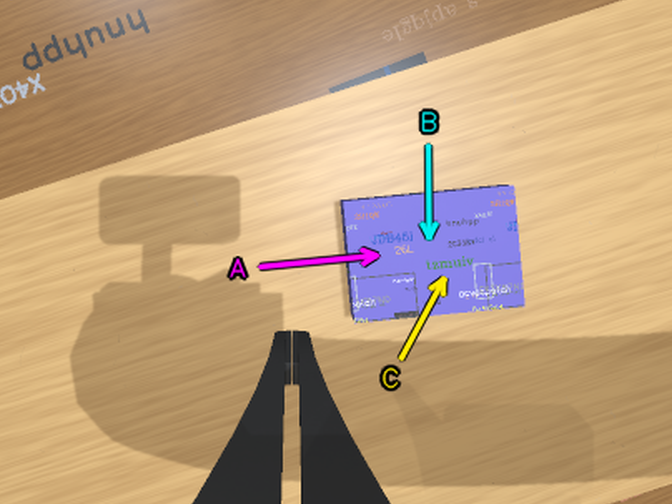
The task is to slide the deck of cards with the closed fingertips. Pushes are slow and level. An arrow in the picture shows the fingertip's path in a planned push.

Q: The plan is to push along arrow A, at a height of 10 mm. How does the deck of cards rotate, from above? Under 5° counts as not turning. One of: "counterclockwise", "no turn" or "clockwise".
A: no turn
